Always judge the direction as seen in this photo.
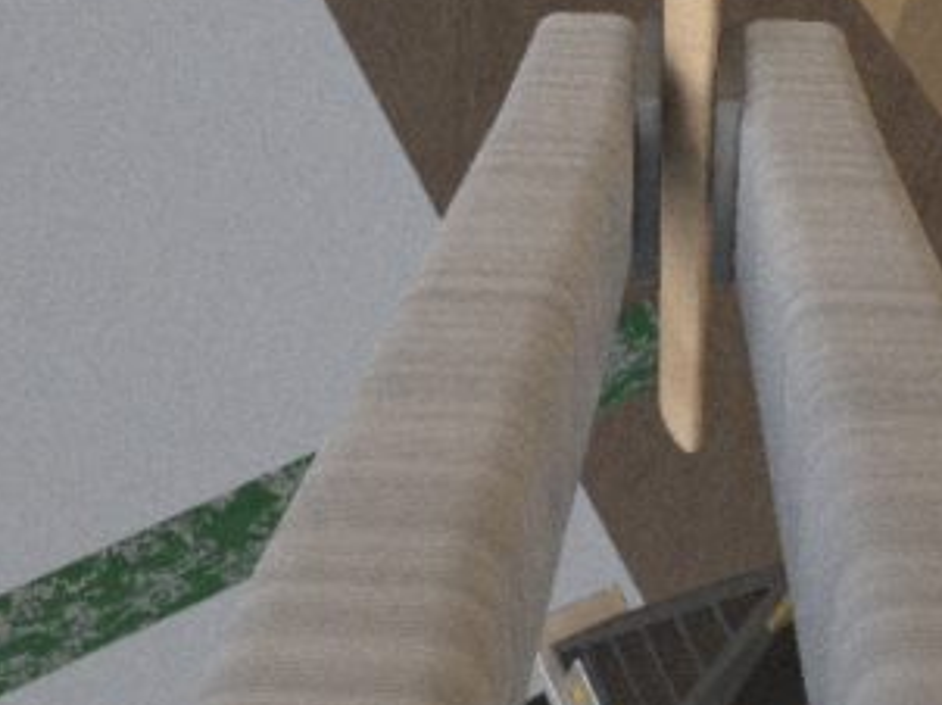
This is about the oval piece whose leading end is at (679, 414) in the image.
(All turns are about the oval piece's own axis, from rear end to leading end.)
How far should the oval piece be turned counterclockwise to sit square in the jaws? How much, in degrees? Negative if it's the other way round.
-19

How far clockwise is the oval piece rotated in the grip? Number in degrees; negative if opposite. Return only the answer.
-19
